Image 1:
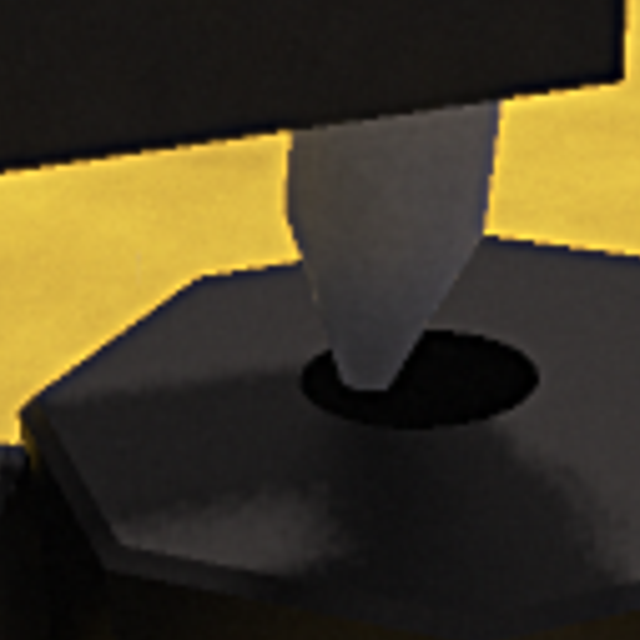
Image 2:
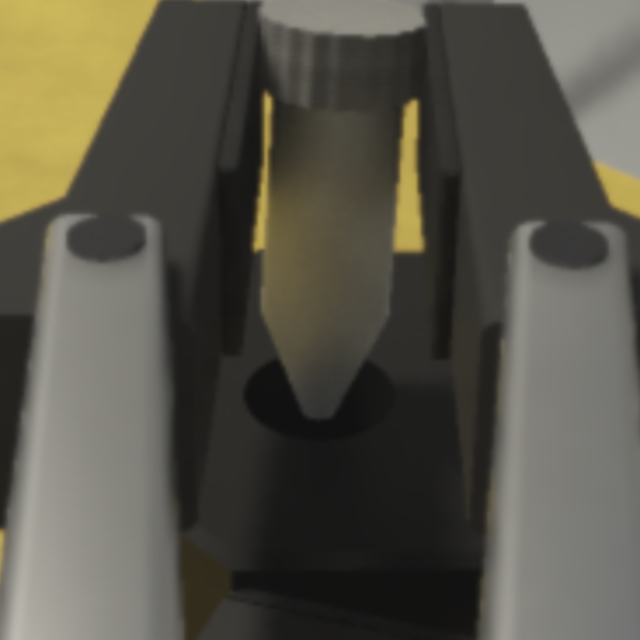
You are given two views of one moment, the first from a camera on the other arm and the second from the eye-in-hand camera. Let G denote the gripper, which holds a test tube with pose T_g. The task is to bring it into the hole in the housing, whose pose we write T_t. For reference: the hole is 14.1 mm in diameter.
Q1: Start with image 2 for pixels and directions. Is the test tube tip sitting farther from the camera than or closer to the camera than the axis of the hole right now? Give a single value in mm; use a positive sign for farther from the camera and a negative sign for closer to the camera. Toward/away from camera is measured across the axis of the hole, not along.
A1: -3.3
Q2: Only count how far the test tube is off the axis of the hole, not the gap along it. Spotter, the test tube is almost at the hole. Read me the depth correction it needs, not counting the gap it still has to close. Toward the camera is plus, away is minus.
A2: -3.3 mm
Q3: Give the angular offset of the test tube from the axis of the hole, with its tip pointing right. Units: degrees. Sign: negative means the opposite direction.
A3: -3
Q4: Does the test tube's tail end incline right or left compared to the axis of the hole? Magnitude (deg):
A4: 3° right
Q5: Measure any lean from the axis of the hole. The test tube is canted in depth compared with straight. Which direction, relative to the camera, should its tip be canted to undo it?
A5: Away from the camera
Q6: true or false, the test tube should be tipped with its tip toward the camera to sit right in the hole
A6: false
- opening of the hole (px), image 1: [419, 377]
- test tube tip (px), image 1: [365, 380]
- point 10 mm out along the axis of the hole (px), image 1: [415, 217]
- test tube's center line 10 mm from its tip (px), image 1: [384, 220]
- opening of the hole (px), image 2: [319, 393]
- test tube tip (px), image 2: [318, 411]
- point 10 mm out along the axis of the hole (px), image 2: [320, 302]
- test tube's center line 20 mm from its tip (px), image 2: [331, 208]
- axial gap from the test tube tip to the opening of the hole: 0.3 mm
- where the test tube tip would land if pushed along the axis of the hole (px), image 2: [318, 414]
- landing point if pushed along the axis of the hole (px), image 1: [366, 385]
